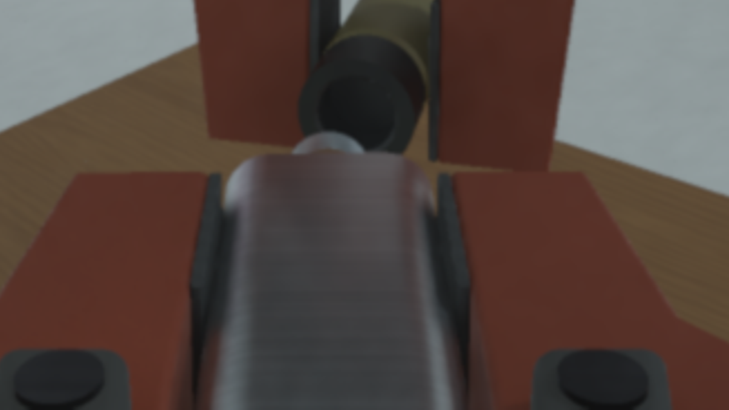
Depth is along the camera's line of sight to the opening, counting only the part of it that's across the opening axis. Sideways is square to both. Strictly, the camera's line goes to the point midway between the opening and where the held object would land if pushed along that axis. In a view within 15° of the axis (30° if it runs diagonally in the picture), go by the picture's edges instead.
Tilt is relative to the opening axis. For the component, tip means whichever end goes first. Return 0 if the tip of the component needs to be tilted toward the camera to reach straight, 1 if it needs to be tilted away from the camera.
0

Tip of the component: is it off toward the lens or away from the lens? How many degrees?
Away from the lens, 6°

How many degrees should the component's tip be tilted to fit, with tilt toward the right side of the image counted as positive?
12°

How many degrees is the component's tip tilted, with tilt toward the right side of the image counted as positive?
-12°

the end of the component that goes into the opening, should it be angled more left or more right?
right
